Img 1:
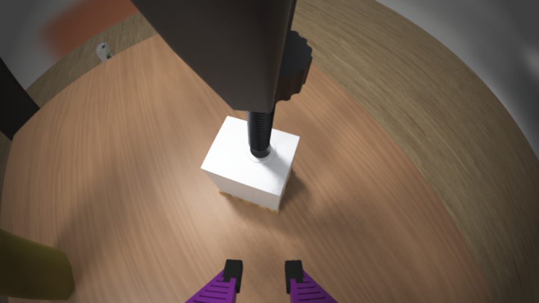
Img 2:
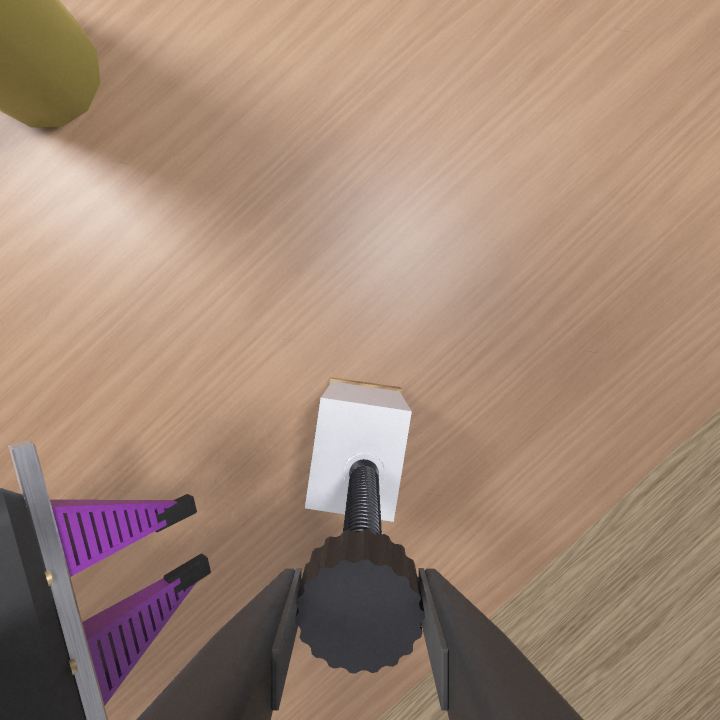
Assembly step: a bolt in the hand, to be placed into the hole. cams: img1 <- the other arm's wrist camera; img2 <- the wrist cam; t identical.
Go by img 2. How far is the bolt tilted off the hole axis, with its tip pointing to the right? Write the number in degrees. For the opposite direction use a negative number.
1
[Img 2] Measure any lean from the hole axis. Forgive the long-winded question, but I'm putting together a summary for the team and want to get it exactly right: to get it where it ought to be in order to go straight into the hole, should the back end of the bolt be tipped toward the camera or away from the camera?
Toward
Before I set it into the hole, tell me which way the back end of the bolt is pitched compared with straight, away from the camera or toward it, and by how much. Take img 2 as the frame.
Away from the camera by 4°
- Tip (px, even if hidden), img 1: (259, 142)
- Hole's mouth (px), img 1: (260, 148)
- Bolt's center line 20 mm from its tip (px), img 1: (259, 128)
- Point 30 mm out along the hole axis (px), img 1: (258, 127)
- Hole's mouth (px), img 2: (364, 473)
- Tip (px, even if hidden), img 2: (364, 478)
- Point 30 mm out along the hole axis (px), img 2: (363, 499)
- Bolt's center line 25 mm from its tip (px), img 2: (363, 505)
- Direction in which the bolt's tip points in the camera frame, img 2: [0.03, -0.15, 0.99]
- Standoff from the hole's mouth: 8.8 mm
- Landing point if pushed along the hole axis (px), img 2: (364, 472)
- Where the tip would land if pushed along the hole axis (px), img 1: (259, 148)
